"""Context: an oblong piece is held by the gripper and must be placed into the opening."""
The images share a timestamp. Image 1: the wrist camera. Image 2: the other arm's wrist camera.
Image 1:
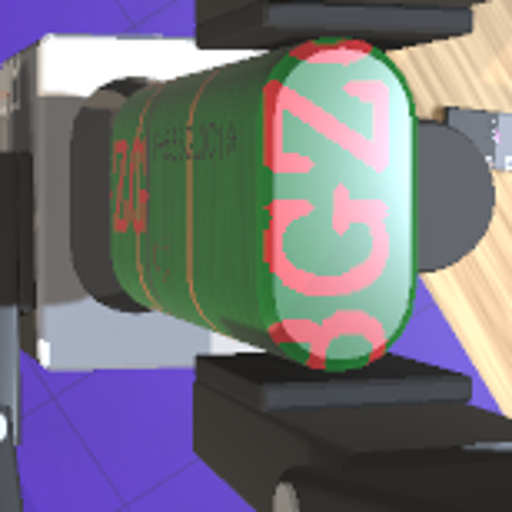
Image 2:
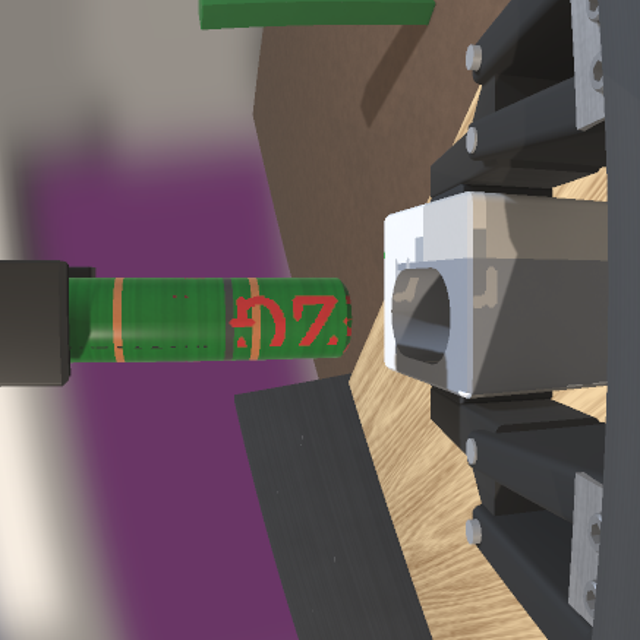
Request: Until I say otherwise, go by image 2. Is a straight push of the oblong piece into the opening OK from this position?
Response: Yes. It's lined up and straight, so guide it straight in.
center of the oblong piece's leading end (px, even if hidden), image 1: (166, 196)
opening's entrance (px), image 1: (137, 194)
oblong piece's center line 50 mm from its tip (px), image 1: (279, 201)
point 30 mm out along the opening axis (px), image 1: (187, 197)
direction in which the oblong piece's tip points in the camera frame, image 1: [-0.23, 0.00, 0.97]
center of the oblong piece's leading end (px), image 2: (333, 315)
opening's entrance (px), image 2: (417, 314)
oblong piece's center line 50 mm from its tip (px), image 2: (88, 318)
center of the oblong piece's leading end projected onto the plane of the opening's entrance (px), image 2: (417, 314)
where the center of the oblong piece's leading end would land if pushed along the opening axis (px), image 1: (137, 194)
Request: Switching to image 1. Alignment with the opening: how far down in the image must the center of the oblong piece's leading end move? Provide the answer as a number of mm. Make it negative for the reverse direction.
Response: 0.0
